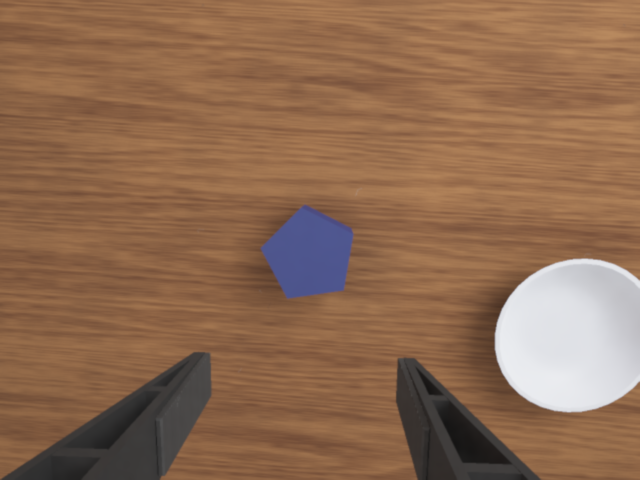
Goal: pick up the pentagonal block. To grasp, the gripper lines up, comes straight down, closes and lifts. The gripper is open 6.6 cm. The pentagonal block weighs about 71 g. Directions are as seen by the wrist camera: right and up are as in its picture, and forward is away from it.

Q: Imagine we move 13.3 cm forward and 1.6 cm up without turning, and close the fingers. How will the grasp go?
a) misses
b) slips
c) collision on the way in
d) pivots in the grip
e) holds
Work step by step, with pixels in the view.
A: Open fingertips: (263, 285) and (358, 288)
Their height above the table: 1.7 cm
Way in: clear.
The fingers overlap it by 1.6 cm from their tips.
Width at the pads: 4.2 cm
Once gripped, the pads press on it about 20° from head-on.
Weight: about 71 g
Center of mass: (310, 251), 2.3 cm horizontally from the middle of where it's gripped
The pads can hold that.
Answer: e

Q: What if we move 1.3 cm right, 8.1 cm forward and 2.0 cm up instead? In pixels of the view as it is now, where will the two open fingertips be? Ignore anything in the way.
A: (274, 289) and (392, 292)

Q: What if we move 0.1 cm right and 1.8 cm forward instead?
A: (225, 358) and (389, 363)

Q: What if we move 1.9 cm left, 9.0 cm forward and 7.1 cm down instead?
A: (222, 442) and (334, 446)

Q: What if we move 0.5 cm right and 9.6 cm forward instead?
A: (263, 319) and (374, 322)

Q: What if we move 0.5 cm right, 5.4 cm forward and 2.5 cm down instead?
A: (251, 388) and (385, 392)

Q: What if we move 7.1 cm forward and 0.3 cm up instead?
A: (247, 322) and (370, 326)

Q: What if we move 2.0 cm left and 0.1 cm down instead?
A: (154, 376) and (338, 382)

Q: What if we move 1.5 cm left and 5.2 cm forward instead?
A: (208, 338) and (343, 341)
